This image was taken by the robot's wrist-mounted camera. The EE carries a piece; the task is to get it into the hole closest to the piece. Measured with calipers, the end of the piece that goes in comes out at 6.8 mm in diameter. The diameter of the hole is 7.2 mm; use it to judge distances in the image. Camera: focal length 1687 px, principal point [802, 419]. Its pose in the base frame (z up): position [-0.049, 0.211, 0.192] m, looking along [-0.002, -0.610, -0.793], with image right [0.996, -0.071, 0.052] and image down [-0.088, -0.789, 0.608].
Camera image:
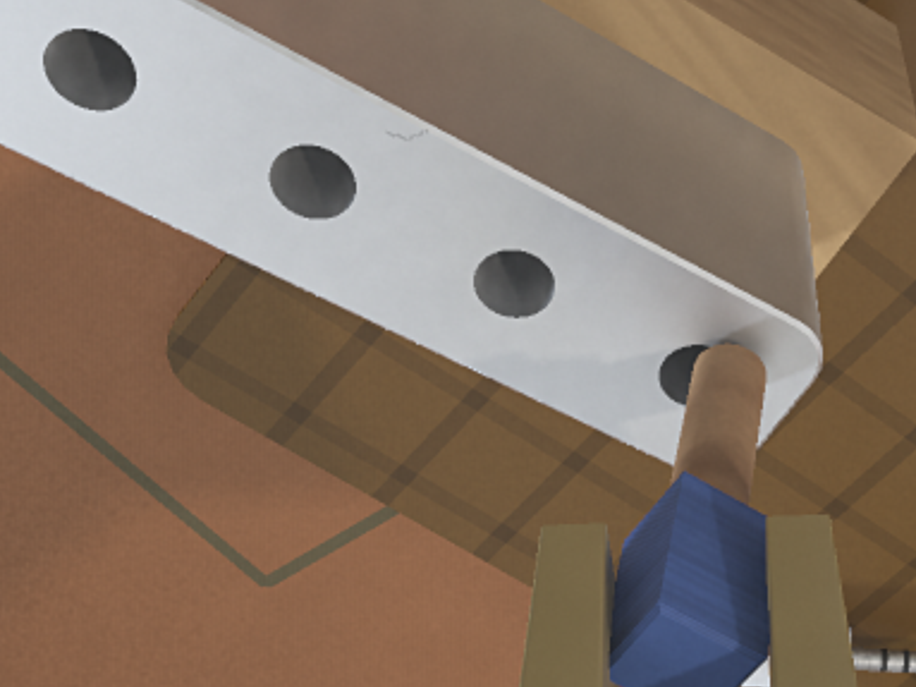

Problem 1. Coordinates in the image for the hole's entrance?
[697, 376]
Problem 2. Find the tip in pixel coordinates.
[731, 368]
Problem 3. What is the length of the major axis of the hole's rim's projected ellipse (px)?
77
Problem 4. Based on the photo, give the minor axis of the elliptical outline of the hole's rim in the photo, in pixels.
62
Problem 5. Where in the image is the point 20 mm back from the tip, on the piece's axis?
[706, 511]
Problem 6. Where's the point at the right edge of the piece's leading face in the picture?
[758, 370]
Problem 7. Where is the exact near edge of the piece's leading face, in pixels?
[730, 346]
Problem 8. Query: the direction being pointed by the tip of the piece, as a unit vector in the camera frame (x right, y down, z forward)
[0.07, -0.62, 0.78]
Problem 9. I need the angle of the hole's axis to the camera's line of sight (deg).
36
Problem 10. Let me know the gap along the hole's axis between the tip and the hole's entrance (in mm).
0.4
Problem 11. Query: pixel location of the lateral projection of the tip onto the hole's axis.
[697, 379]
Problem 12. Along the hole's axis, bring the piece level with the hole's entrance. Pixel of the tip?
[730, 366]
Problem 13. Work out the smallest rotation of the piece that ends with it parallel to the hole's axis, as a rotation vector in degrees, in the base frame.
[0, 7, 0]
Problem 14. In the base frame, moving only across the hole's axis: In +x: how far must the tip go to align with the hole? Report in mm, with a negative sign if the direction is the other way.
-3.2
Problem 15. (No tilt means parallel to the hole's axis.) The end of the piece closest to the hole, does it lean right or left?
It leans right.
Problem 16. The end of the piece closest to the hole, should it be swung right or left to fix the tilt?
It should be swung left.
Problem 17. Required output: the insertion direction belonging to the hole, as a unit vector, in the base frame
[0.00, 0.00, -1.00]
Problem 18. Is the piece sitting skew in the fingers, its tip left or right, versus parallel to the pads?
Right
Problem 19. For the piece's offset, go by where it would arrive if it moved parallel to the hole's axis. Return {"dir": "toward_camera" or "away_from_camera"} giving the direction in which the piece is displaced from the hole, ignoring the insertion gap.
{"dir": "toward_camera"}
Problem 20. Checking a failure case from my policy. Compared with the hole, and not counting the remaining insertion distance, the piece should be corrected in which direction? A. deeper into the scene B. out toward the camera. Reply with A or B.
A
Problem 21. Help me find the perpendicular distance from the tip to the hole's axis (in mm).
3.3
